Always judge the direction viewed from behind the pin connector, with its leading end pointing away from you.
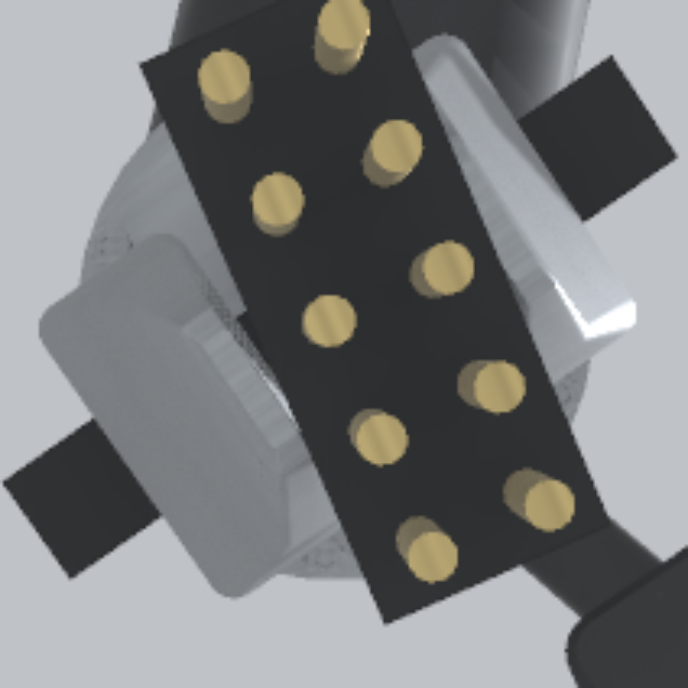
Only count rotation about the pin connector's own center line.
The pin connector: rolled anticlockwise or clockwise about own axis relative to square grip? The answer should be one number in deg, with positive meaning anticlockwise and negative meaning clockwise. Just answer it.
11
